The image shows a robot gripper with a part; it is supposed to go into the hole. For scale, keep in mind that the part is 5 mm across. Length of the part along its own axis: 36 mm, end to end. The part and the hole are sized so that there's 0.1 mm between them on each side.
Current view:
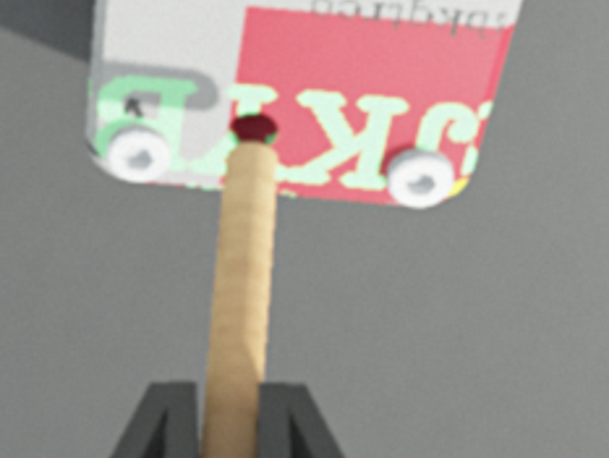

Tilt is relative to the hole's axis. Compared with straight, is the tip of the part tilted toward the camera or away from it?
The tip is tilted 17° toward the camera.
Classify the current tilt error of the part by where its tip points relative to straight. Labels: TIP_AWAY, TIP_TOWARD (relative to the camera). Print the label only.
TIP_TOWARD
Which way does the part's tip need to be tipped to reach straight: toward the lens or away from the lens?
Away from the lens, by 17°.
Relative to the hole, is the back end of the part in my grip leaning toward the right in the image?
No
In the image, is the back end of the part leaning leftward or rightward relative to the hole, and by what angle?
Leftward, 5°
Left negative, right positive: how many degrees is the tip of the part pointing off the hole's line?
5°
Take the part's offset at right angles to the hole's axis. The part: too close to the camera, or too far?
Too close
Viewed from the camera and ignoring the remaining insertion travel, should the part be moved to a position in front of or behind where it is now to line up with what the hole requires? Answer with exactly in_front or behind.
behind
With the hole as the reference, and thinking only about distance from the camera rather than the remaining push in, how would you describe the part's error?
Closer to the camera than the target
